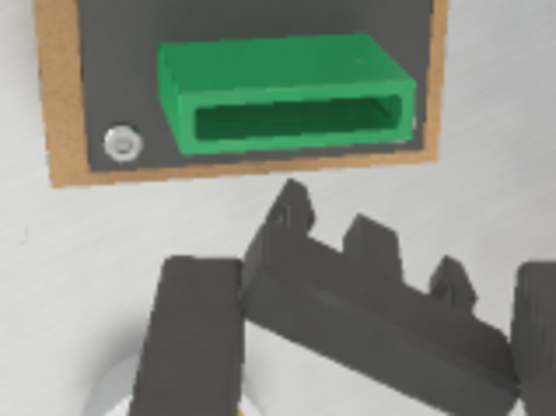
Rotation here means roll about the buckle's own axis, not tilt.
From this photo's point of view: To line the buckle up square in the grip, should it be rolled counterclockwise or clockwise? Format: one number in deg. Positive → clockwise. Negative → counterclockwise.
-27
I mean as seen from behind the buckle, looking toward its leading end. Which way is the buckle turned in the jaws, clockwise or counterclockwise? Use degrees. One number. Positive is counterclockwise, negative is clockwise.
-27
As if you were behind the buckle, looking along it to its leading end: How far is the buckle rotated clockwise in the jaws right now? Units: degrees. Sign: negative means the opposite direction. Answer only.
27
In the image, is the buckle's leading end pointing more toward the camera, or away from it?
Away
